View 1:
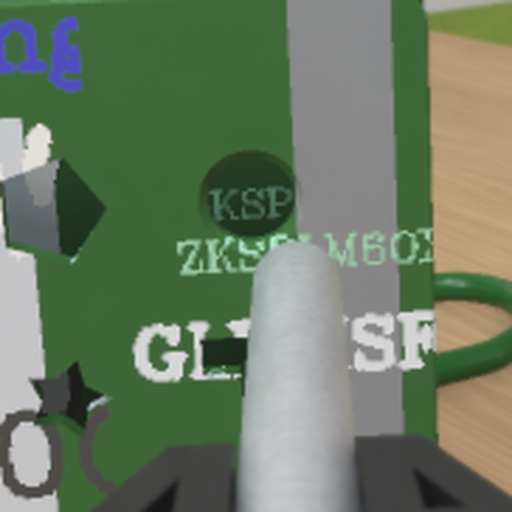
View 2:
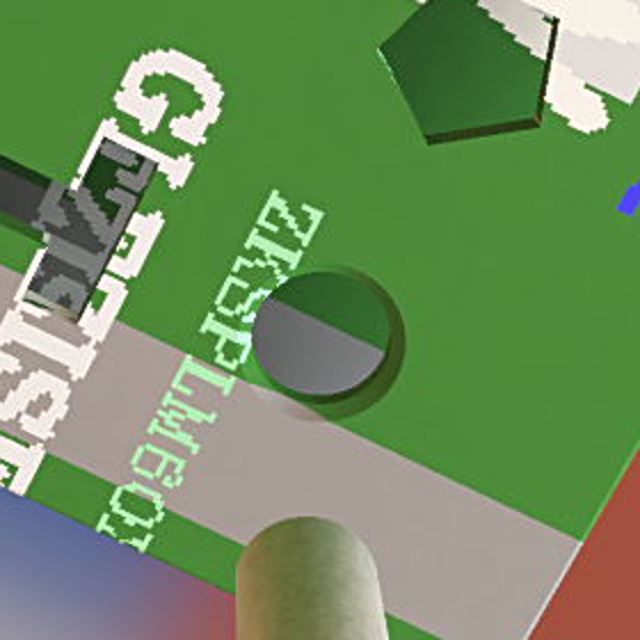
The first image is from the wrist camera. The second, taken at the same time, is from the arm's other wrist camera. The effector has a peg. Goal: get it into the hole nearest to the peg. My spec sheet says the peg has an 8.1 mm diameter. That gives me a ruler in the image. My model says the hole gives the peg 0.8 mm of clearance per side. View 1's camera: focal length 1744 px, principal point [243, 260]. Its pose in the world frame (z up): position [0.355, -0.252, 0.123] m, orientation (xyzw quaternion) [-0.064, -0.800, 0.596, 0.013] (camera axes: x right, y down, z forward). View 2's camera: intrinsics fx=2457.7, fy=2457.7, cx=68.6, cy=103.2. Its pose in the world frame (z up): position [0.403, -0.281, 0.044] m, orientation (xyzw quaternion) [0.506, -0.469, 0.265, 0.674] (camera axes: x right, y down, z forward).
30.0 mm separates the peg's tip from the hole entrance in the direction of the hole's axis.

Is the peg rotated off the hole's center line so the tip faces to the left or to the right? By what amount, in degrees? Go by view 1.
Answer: 1 degree right

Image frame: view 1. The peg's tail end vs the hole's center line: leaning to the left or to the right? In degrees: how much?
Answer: 1 degree left

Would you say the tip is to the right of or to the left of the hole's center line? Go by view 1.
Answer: right

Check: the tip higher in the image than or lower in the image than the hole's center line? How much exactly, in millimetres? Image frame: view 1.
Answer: 0 mm

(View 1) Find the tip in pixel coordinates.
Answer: [296, 283]

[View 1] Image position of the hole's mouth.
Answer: [251, 202]

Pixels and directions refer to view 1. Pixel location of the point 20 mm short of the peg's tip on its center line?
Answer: [297, 357]

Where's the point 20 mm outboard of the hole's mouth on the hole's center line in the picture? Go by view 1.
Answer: [250, 255]

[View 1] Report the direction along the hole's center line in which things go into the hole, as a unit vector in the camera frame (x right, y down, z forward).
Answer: [0.01, -0.29, 0.96]

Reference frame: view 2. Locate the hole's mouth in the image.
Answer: [321, 343]

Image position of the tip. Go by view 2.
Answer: [306, 582]

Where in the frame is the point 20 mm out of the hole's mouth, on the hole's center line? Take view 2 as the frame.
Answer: [333, 453]

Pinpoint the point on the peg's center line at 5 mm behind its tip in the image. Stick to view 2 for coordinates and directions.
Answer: [310, 620]

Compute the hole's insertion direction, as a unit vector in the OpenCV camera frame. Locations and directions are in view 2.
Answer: [0.06, -0.24, 0.97]

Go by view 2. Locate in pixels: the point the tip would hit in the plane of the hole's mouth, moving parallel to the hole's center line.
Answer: [292, 396]

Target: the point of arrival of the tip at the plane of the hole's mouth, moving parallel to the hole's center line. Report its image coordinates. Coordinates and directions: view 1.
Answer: [291, 199]

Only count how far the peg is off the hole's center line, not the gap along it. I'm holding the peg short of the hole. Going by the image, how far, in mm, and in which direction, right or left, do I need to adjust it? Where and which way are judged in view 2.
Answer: 2 mm, right
